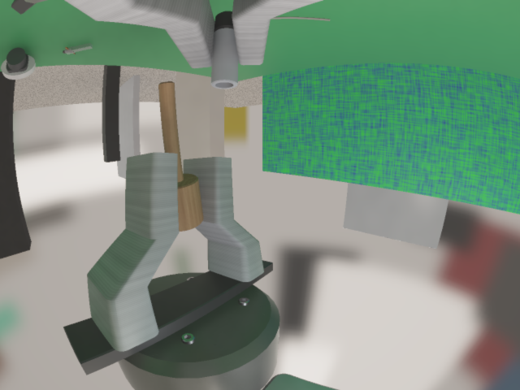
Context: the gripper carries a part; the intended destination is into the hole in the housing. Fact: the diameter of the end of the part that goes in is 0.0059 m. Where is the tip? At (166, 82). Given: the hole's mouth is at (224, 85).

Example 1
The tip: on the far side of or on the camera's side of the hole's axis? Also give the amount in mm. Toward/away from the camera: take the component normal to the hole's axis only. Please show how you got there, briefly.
Tip at (166, 82), hole at (224, 85)
Gap along the axis ≈ 0.7 mm
Pushed straight in, it lands at (166, 80)
Its miss has a component of 4.6 px towards the camera
Scale that way ≈ 0.88 px/mm
Offset = 4.6 / 0.88 = 5.2 mm
So: camera's side, 5.2 mm

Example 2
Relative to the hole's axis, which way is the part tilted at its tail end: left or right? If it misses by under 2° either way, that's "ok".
right

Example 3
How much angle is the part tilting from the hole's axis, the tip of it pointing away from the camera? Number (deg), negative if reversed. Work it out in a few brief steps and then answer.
If it were straight, the part would be seen about 70° from end-on
It's seen about 83° from end-on
Its tail end leans 83 - 70 = 13° away from the camera, so its tip points towards the camera
So: -13
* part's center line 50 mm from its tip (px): (181, 209)
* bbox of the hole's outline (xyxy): [215, 82, 233, 88]
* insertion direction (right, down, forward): [0.00, -0.99, -0.15]
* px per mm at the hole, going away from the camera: 0.9
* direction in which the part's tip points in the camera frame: [-0.02, -0.92, -0.40]
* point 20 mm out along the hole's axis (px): (223, 134)
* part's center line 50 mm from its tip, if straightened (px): (167, 220)
